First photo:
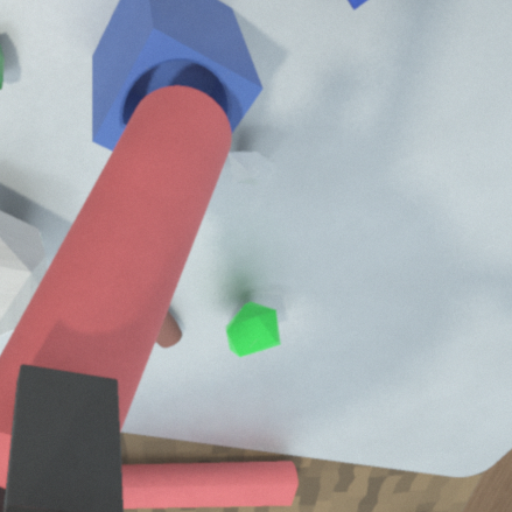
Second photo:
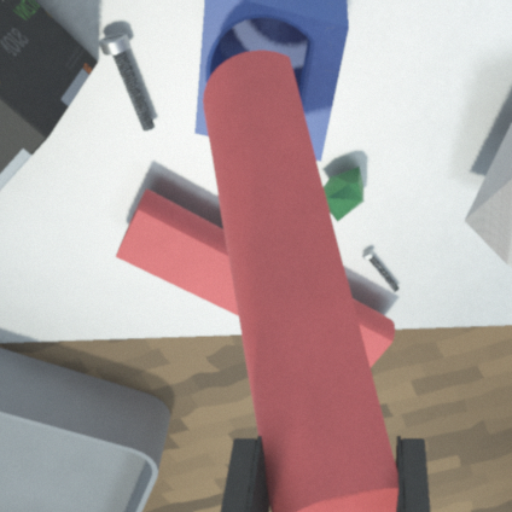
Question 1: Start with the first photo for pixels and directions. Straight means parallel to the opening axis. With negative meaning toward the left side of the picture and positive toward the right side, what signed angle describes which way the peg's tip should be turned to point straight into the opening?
-20°

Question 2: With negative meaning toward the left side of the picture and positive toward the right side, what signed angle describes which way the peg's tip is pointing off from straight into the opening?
+20°

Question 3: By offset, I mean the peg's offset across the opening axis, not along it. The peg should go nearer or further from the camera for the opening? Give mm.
Further, 1 mm.

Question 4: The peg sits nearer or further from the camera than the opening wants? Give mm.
Nearer, 1 mm.

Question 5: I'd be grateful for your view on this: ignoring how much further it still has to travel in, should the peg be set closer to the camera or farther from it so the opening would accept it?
farther

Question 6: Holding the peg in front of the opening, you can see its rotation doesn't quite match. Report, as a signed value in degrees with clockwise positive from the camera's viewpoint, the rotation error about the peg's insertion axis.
-14 degrees

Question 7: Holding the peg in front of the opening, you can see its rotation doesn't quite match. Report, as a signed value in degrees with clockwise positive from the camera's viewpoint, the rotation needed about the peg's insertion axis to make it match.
+14 degrees
